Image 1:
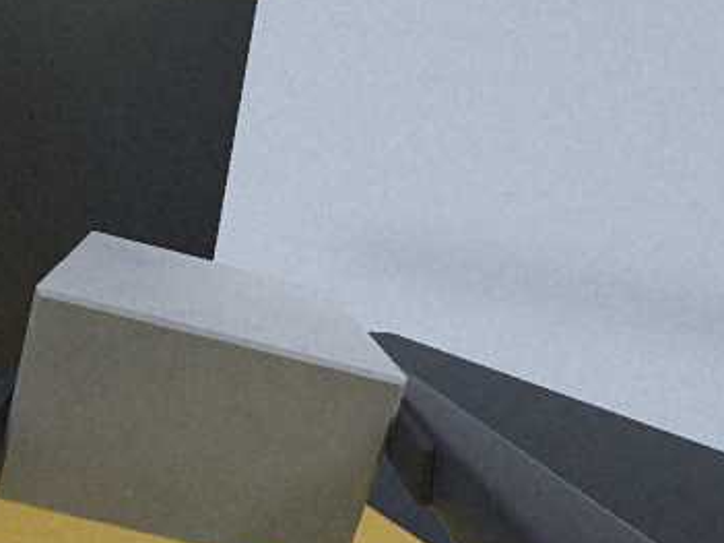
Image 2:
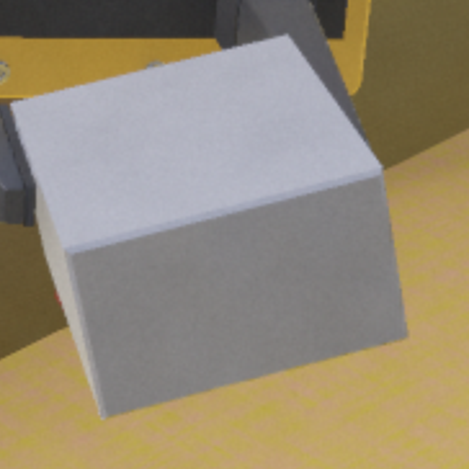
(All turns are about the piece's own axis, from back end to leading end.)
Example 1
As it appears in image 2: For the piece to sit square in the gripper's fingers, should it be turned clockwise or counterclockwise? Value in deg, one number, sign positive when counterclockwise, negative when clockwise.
-15
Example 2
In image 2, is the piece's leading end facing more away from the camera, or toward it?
toward
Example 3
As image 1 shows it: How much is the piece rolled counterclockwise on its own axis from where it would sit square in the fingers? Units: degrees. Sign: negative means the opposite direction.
-15
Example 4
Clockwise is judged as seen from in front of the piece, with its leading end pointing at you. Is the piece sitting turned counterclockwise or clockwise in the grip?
counterclockwise
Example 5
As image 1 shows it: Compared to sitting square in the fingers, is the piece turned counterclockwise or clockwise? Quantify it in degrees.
clockwise, 15°
